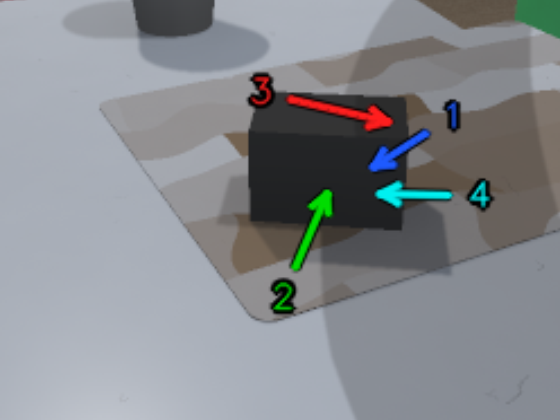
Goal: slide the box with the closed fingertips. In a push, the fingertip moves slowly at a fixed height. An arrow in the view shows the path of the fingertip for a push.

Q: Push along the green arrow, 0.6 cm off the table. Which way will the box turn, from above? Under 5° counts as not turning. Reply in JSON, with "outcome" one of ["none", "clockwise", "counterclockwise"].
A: {"outcome": "none"}
